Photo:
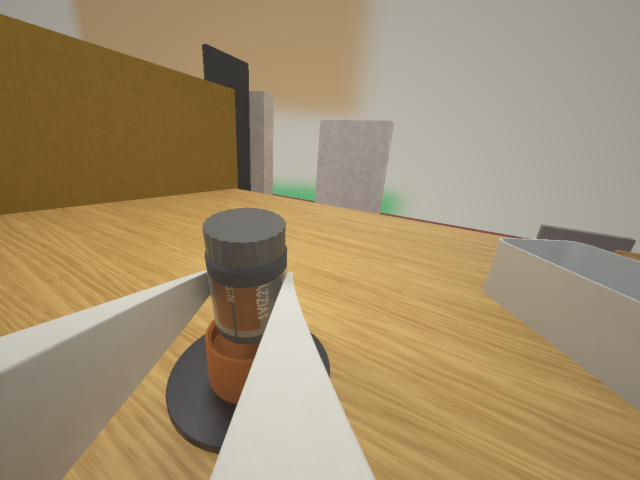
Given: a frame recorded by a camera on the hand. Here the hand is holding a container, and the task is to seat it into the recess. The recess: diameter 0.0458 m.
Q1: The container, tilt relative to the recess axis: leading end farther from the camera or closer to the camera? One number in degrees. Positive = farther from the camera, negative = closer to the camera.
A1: 10
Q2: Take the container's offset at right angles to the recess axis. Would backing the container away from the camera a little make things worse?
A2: No
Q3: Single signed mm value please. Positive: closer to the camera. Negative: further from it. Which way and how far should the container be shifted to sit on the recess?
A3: -4.7
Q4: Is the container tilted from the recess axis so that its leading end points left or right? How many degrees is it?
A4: Right, 2 degrees
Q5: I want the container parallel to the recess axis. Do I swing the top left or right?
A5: Right
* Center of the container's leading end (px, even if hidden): (251, 318)
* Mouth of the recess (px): (253, 326)
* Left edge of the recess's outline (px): (211, 331)
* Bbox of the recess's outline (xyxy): [211, 304, 293, 357]
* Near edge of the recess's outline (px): (254, 356)
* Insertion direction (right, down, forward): [-0.07, 0.94, 0.33]
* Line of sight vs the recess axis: 52 degrees
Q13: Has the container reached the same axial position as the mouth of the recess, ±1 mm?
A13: No
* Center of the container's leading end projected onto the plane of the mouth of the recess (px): (252, 332)
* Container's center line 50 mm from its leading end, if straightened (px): (250, 232)
